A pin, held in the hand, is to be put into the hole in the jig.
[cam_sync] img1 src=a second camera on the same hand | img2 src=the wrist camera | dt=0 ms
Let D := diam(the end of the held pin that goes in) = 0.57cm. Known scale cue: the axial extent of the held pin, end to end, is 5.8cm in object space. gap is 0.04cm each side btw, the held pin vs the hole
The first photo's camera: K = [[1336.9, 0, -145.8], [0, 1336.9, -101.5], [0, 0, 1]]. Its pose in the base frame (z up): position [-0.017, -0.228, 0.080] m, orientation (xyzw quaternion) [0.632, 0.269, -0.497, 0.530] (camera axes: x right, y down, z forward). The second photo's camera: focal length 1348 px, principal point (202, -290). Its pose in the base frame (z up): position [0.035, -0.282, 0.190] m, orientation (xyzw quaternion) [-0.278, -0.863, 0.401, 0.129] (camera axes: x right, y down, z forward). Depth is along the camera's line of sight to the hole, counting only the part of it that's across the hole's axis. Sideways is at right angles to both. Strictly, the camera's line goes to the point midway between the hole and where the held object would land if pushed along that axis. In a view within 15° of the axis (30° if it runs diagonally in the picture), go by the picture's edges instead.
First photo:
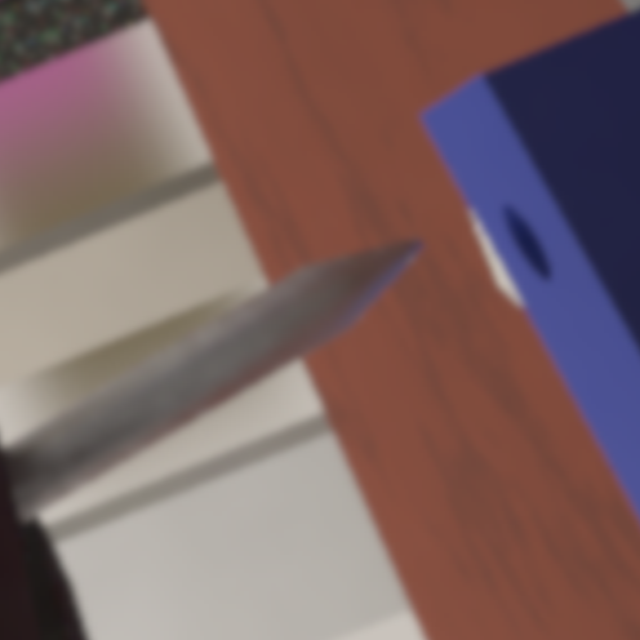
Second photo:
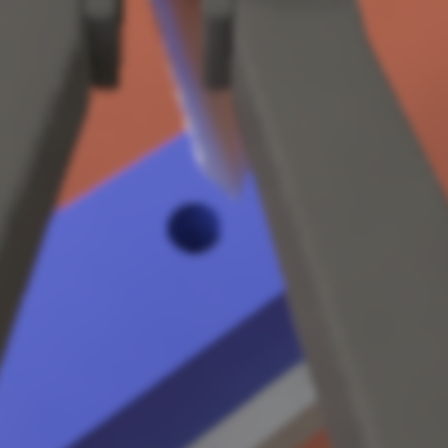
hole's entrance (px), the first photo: (526, 242)
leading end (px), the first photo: (421, 241)
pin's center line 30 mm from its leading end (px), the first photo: (97, 434)
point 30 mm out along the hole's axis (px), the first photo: (179, 385)
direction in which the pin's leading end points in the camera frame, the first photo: [0.83, -0.54, -0.09]
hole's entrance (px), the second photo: (194, 227)
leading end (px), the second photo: (237, 198)
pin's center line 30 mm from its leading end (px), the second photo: (189, 33)
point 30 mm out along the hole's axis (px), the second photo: (192, 70)
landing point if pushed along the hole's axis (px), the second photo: (236, 236)
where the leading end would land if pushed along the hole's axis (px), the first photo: (518, 200)
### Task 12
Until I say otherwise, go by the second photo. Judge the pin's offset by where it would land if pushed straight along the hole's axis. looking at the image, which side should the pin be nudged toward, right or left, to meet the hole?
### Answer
left
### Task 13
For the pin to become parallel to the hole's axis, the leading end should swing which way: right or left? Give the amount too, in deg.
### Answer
left, 9.6 degrees
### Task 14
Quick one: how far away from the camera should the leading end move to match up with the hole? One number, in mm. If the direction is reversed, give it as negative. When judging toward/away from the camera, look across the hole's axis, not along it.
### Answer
1.0
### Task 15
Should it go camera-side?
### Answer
No.
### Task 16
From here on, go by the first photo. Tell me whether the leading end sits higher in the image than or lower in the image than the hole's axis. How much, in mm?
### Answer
higher, 3.1 mm
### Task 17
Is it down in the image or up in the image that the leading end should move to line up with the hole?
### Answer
down
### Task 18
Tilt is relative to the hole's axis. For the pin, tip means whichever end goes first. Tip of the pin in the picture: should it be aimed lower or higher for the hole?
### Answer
lower
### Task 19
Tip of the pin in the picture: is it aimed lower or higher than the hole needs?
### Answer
higher
